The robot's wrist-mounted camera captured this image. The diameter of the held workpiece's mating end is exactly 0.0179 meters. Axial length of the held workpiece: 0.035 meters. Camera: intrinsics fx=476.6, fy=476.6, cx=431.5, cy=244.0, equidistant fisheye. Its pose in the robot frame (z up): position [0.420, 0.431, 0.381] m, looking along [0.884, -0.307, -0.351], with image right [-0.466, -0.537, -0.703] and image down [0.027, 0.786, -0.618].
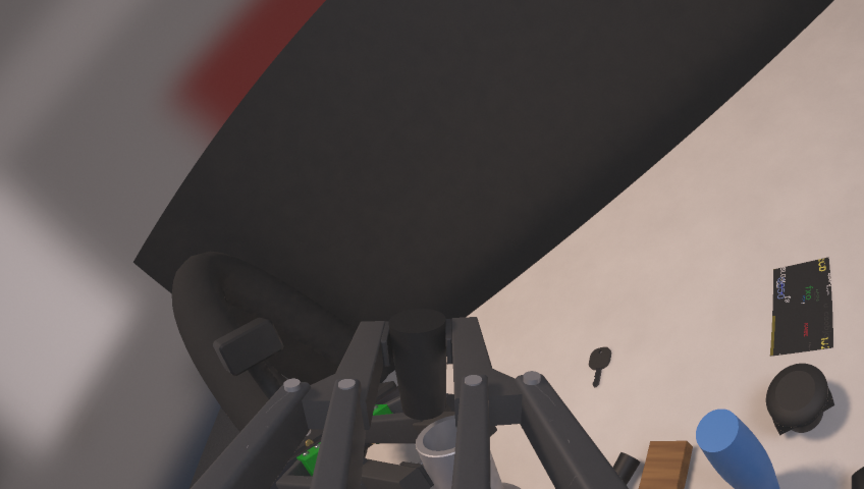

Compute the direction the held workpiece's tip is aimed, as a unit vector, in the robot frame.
[0.24, 0.64, -0.73]
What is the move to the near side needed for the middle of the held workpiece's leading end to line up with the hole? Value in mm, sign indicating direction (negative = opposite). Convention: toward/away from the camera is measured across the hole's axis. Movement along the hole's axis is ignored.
10.7
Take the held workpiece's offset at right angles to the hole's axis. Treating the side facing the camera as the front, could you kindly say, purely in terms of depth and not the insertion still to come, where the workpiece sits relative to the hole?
Behind it
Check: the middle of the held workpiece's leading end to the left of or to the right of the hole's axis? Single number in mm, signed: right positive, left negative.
-4.2
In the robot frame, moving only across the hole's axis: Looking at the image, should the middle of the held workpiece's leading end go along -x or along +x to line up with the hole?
-x
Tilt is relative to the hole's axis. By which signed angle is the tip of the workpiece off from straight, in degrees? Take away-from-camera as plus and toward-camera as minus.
+8°
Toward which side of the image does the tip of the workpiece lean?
Left
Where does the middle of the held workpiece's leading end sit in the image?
(424, 406)
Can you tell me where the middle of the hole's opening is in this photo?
(447, 434)
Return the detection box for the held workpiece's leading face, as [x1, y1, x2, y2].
[402, 394, 445, 419]
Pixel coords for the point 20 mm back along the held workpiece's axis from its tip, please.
(420, 359)
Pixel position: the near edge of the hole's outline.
(453, 447)
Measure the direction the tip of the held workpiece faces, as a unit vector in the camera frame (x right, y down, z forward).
[0.06, 0.96, 0.28]
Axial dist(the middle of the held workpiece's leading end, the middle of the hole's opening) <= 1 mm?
no
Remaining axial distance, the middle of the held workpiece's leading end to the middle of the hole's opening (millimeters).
8.0 mm
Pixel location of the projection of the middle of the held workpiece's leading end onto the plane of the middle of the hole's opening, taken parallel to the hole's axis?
(431, 424)
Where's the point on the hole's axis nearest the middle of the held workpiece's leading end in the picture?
(440, 416)
